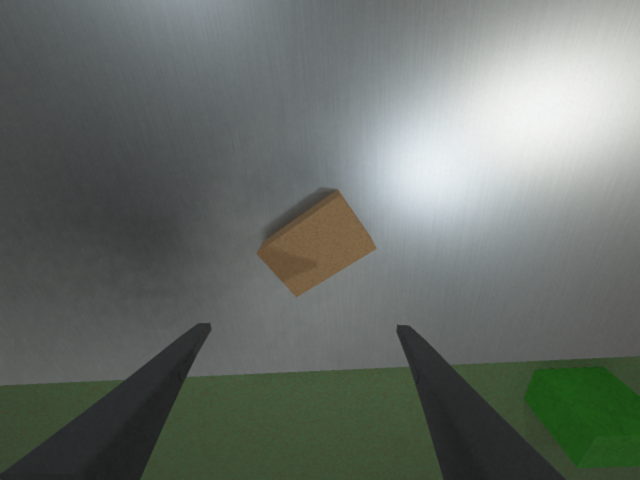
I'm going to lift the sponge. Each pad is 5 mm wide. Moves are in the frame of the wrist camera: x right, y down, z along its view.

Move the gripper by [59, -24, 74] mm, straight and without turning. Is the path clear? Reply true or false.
true

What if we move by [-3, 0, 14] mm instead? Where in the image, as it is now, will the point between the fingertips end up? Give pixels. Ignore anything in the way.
[299, 318]

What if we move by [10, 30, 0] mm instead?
[320, 377]

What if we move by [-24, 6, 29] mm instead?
[272, 320]

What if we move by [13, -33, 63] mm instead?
[323, 260]
